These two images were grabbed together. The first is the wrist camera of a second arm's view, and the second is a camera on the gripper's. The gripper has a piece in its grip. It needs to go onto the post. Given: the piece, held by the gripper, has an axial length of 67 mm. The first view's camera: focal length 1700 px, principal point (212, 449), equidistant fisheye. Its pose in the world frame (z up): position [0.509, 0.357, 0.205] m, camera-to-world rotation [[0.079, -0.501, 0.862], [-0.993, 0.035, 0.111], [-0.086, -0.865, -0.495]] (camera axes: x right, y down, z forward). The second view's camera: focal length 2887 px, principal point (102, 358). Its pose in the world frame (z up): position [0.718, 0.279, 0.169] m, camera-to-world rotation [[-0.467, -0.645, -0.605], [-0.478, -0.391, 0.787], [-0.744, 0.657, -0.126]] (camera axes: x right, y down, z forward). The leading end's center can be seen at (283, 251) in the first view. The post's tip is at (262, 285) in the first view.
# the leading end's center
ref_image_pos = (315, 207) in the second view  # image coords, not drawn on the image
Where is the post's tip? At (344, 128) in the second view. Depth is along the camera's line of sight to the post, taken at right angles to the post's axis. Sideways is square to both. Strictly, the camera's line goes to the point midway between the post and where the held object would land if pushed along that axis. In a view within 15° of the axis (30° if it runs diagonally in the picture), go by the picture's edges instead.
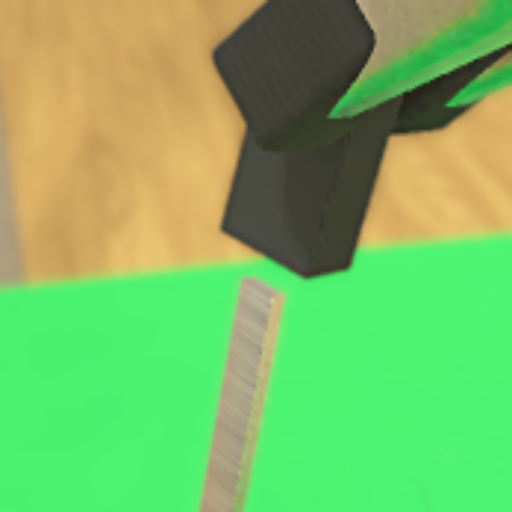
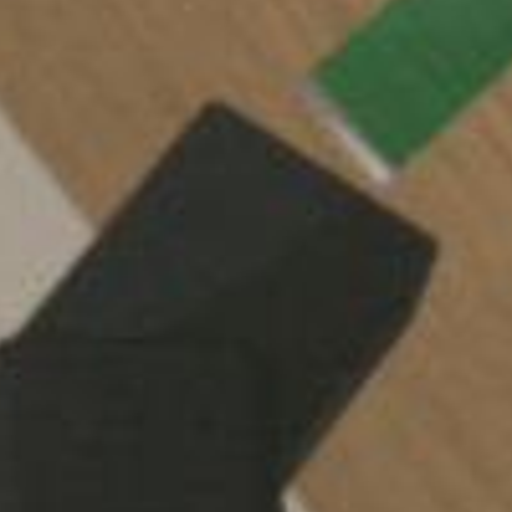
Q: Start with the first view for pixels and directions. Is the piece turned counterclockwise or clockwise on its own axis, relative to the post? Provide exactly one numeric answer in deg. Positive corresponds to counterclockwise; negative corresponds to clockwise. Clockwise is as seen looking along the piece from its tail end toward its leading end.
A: 18.6
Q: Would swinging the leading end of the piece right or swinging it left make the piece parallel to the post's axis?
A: Right
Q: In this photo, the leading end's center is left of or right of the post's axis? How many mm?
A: Right, 1.3 mm
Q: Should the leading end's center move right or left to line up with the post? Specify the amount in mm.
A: Left, 1.3 mm
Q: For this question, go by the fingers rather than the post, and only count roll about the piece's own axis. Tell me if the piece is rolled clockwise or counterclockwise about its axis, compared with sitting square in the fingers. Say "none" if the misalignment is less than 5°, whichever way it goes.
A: none
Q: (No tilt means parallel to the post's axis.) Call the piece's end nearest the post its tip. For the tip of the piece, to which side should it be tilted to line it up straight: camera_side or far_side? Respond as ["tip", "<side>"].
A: ["tip", "camera_side"]
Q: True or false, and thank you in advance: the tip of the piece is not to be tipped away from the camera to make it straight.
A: True
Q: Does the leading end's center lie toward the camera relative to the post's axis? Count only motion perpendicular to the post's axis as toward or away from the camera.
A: Yes
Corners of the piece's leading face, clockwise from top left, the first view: (214, 231), (263, 222), (352, 272), (305, 282)
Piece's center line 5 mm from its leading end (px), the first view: (298, 200)
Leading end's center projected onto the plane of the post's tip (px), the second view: (374, 153)
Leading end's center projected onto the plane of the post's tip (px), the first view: (276, 290)
